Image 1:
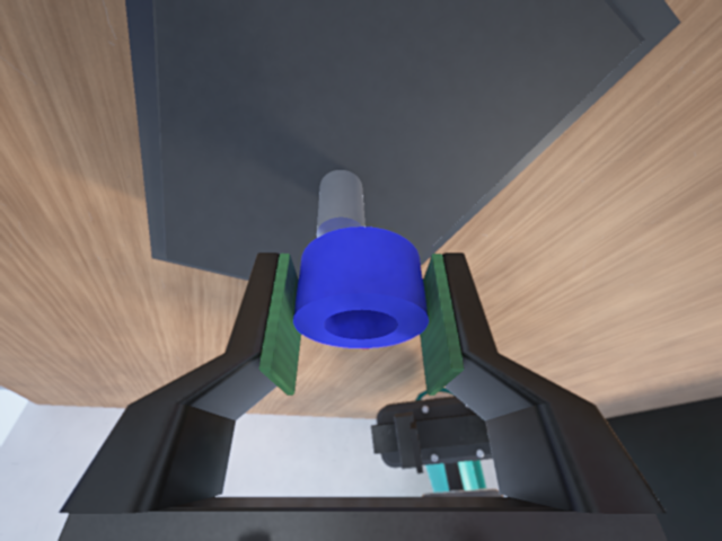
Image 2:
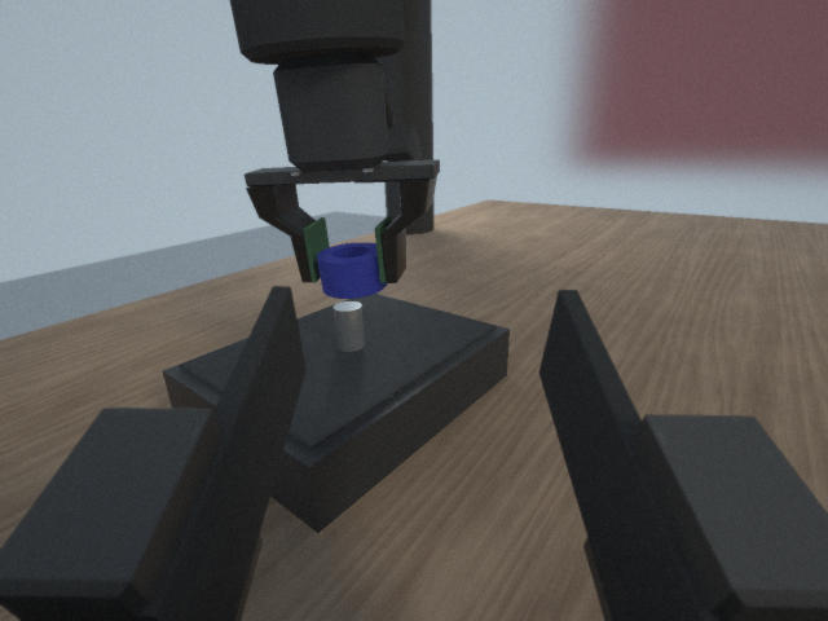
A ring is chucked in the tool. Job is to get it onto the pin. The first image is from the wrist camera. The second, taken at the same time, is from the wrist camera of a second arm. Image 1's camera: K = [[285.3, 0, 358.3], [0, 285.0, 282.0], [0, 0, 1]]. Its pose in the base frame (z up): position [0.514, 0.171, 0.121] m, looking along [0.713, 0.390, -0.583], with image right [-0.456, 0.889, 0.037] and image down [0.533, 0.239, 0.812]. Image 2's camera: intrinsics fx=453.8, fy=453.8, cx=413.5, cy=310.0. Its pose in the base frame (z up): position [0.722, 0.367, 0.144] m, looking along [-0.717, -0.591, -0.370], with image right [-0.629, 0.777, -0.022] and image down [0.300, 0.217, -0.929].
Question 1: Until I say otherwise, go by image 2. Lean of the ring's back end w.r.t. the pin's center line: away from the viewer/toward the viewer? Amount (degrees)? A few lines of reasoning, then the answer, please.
If it were straight, the ring would be seen about 72° from end-on
It's seen about 69° from end-on
Its back end leans 72 - 69 = 3° toward the viewer, so its leading end points away from the viewer
Answer: 3 degrees toward
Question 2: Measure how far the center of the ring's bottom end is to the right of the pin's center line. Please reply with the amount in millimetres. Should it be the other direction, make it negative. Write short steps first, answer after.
Leading end at (355, 286), pin at (347, 306)
Gap along the axis ≈ 11.7 mm
Pushed straight on, it lands at (356, 307)
Its miss has a component of 9.2 px to the right
Scale that way ≈ 1.91 px/mm
Offset = 9.2 / 1.91 = 4.8 mm
Answer: 4.8
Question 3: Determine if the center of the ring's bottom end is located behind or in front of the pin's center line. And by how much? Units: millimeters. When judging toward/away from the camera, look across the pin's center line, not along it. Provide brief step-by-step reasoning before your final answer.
Image 2: leading end at (355, 286), pin at (347, 306)
Image 1: leading end at (360, 266), pin at (341, 235)
Let g be the gap along the axis, d the offset away from image 2's camera, and s the offset to the right in image 2
s ≈ 4.8 mm
In image 2 it looks 9.9 mm out along the axis: 0.94 g + 0.35 d = 9.9
In image 1 it looks 8.6 mm out along the axis: 0.71 g - 0.65 d - 0.28 s = 8.6
Solving: g = 11.5 mm, d = -2.7 mm
Answer: 2.7 mm in front
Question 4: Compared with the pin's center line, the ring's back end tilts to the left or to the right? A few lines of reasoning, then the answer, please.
Leading end at (355, 286)
10 mm back along its center line: (352, 267)
If it were straight, that would be at (354, 267)
The difference has a component of 1.1 px to the left
At about 1.98 px/mm, that's 1.1 / 1.98 = 0.6 mm
Its back end leans asin(0.6 / 10) = 3° that way, so its leading end points to the right
Answer: Left
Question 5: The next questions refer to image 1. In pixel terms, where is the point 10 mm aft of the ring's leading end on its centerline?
(360, 297)
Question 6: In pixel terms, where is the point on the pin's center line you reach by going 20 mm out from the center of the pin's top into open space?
(341, 289)
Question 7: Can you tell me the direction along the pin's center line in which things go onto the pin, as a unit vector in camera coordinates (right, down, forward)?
[-0.04, -0.81, 0.58]
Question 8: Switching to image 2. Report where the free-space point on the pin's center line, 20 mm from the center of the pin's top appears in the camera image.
(344, 269)
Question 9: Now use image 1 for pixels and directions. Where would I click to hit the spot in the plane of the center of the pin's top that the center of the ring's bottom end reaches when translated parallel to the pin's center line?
(359, 237)
